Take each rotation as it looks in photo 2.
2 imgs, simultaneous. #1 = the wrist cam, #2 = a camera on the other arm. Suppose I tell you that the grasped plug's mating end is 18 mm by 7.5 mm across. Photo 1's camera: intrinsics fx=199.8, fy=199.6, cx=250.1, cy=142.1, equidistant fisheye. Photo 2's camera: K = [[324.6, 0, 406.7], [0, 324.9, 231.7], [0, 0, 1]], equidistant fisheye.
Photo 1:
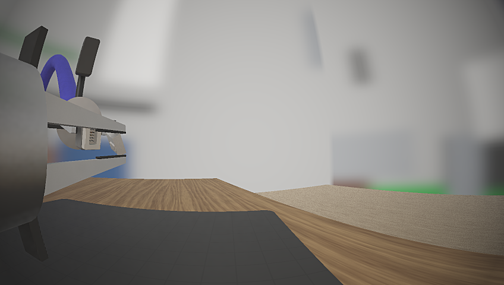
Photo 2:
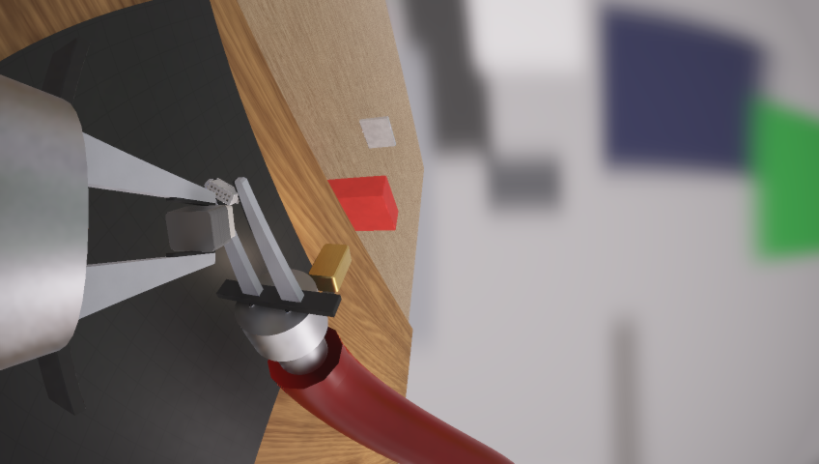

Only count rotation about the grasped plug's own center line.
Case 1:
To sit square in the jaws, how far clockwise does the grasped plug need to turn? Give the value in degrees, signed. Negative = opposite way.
-31
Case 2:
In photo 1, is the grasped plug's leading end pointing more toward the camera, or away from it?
away
